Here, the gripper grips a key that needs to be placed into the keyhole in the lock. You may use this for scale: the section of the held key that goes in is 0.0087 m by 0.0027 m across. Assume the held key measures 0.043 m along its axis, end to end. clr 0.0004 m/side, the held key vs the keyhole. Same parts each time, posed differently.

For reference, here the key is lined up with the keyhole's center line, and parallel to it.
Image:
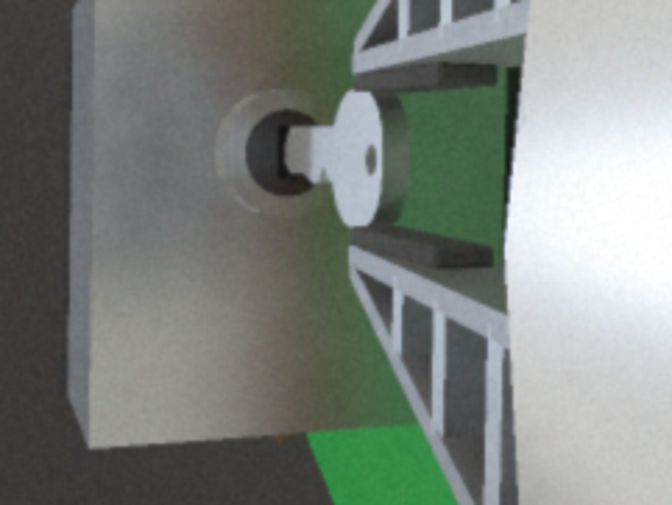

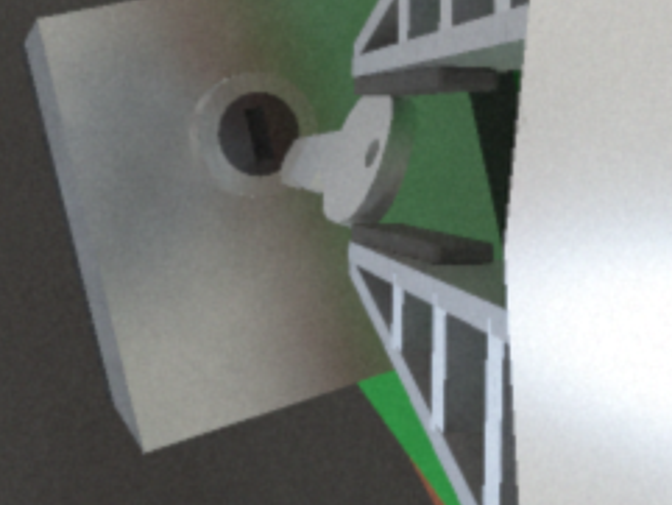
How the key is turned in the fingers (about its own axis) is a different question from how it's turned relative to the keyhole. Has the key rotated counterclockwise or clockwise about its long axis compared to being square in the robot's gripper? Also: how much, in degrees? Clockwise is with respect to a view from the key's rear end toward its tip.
18 degrees clockwise
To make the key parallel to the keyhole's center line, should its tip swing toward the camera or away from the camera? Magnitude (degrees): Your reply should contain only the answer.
1 degree away
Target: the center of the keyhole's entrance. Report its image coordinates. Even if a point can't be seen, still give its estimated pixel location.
(259, 134)
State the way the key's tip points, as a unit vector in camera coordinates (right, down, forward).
[-0.32, 0.04, 0.95]
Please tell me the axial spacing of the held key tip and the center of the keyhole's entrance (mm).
10.5

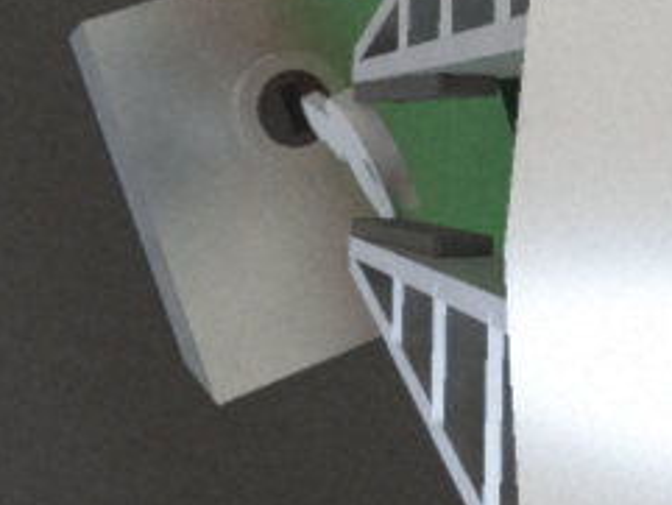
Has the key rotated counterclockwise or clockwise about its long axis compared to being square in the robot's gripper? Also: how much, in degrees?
29 degrees counterclockwise
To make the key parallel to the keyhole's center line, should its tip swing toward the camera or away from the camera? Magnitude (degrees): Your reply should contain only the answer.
4 degrees toward
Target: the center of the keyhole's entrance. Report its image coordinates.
(295, 108)
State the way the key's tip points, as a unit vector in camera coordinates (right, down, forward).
[-0.21, -0.20, 0.96]
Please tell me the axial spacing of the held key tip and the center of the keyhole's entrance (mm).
23.9

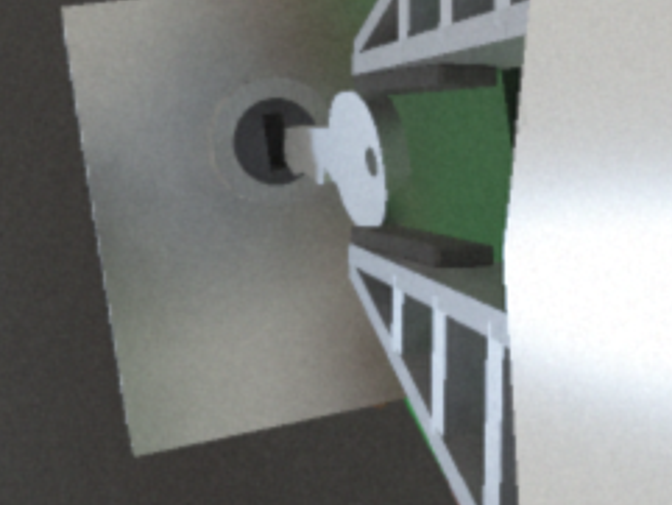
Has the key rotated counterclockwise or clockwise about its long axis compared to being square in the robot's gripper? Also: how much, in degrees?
11 degrees counterclockwise
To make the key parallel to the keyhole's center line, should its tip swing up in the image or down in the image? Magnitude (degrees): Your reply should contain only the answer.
1 degree down
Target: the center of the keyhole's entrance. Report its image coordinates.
(276, 141)
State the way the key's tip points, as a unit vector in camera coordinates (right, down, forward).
[-0.31, -0.03, 0.95]
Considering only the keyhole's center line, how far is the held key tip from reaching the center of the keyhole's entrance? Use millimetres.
Can't tell exactly when looking along the axis: probably 0 to 12 mm. A side view would settle it.

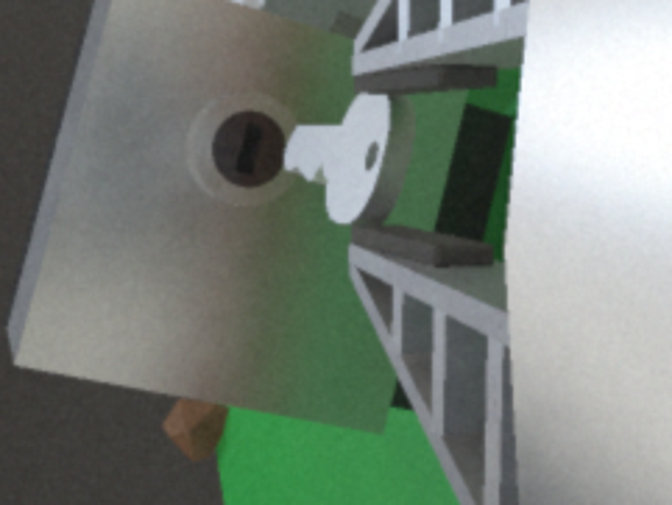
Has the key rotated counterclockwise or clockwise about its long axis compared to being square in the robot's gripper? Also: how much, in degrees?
14 degrees clockwise
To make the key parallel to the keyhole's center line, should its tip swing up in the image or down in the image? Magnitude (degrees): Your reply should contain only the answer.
0 degrees
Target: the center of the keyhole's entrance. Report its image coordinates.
(249, 149)
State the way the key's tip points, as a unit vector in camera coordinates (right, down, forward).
[-0.31, -0.03, 0.95]
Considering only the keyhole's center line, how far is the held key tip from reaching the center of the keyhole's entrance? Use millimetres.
Can't tell exactly when looking along the axis: probably 16 to 37 mm. A side view would settle it.

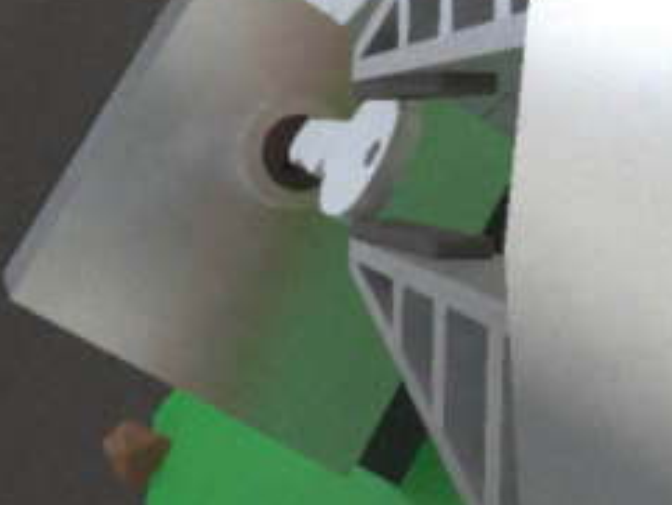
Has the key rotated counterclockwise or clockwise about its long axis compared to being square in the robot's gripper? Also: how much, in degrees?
25 degrees clockwise
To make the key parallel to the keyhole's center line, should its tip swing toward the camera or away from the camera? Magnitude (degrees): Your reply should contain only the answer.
2 degrees toward
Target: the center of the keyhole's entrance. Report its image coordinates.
(299, 153)
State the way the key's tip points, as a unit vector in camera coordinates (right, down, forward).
[-0.28, -0.06, 0.96]
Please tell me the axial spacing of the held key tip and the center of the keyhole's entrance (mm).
23.7
